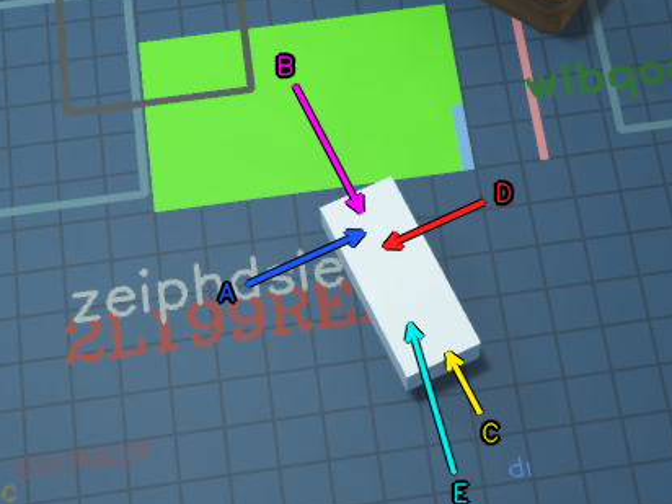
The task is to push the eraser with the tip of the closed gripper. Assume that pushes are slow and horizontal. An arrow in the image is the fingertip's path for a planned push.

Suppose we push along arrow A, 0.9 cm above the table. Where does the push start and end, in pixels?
From (248, 283) to (361, 233)

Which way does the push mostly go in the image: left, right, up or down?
right

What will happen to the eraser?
It slides, and turns clockwise by about 35° (seen from above).
